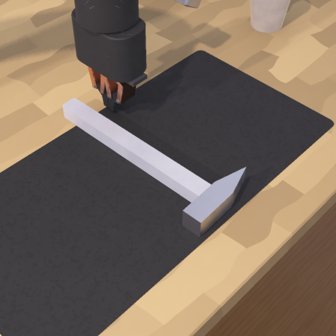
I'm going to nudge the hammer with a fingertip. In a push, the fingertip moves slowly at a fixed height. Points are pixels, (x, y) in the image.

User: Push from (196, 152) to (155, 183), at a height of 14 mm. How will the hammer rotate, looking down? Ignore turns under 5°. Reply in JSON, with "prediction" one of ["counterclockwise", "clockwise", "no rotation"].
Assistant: {"prediction": "counterclockwise"}
